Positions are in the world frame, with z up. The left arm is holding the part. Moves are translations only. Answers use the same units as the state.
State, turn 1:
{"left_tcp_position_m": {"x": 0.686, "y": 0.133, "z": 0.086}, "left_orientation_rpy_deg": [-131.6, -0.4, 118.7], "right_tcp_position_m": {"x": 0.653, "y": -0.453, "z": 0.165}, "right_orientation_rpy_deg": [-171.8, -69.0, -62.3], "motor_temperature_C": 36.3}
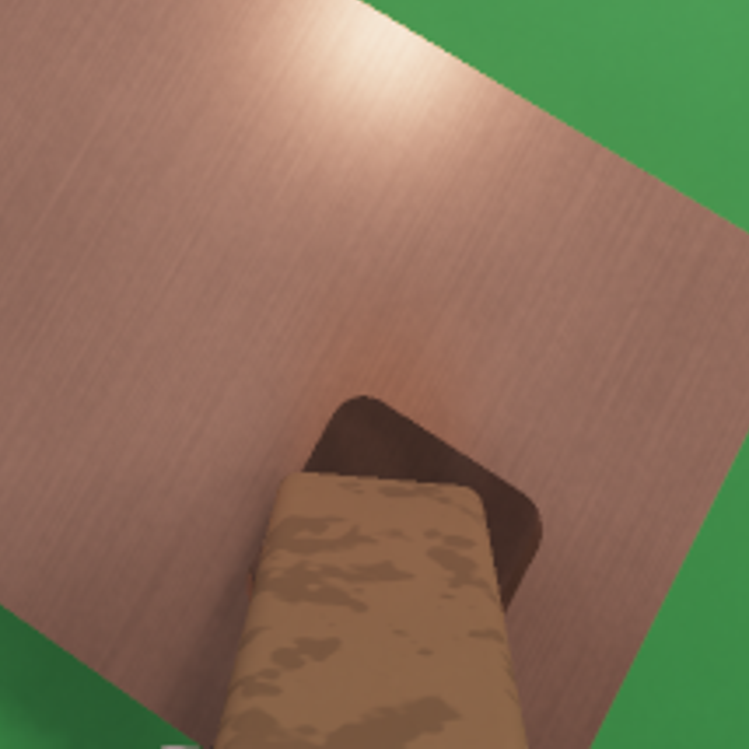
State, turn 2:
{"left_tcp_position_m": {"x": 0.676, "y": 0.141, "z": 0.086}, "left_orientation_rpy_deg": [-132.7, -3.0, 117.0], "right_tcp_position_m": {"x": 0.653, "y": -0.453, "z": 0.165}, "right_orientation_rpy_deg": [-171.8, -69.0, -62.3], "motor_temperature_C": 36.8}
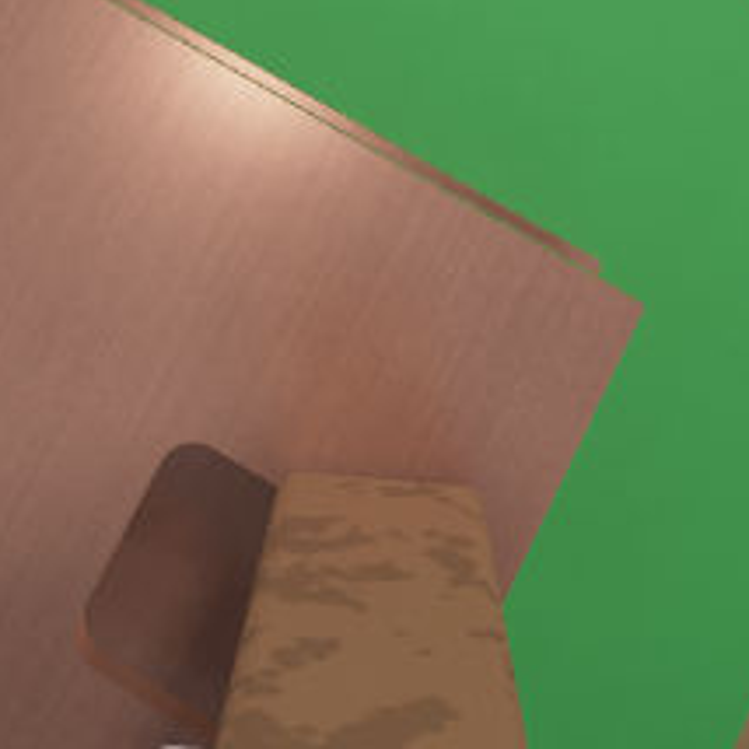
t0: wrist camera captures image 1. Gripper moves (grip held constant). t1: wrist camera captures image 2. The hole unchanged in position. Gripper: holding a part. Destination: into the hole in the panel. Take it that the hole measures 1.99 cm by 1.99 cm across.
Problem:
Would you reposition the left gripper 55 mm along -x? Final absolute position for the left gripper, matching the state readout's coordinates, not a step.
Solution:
{"x": 0.621, "y": 0.141, "z": 0.086}
